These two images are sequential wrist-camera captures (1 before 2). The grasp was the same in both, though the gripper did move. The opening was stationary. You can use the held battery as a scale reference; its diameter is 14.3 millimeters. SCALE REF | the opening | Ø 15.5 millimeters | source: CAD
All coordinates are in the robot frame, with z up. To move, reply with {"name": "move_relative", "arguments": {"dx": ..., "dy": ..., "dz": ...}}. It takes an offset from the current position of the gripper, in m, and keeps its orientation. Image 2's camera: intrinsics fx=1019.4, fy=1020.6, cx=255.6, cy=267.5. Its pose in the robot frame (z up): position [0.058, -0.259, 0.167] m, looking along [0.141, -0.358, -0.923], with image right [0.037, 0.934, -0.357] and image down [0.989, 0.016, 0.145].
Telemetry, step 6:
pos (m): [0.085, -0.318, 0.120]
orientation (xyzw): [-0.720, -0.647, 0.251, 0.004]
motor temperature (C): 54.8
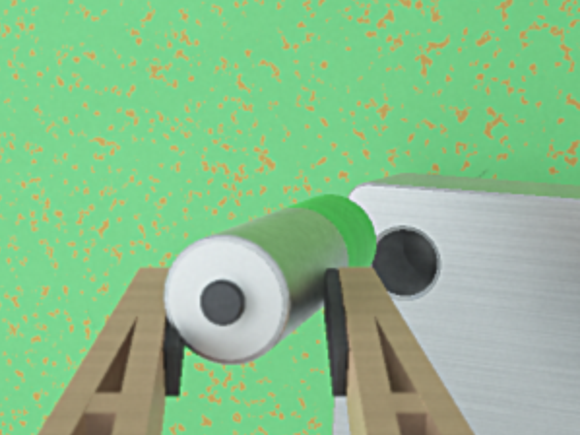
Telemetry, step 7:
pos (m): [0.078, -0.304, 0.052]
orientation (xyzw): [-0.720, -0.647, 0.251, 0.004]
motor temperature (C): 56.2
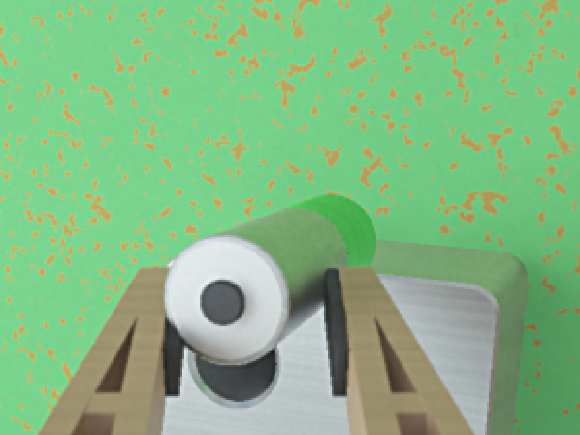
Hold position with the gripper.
{"name": "move_relative", "arguments": {"dx": 0.000, "dy": 0.000, "dz": 0.000}}
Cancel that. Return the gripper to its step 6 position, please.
{"name": "move_relative", "arguments": {"dx": 0.007, "dy": -0.014, "dz": 0.068}}
